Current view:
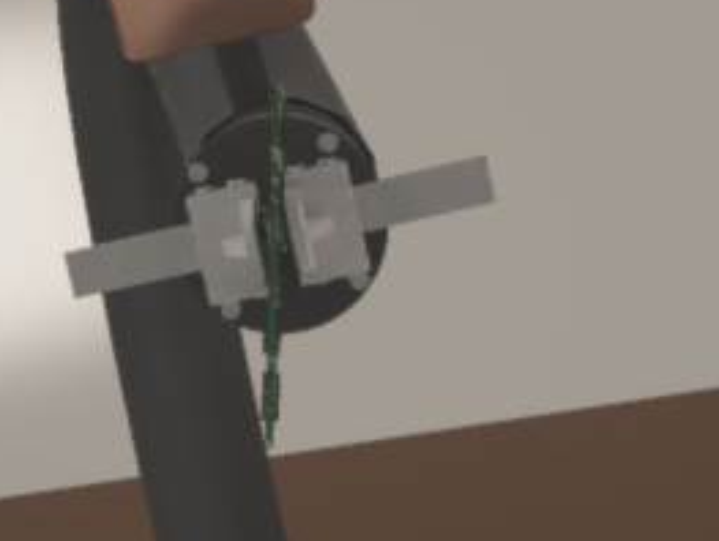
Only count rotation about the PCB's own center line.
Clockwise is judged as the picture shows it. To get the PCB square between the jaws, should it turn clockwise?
No
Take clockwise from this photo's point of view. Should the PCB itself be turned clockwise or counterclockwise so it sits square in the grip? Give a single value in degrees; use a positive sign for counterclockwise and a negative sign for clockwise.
14.5
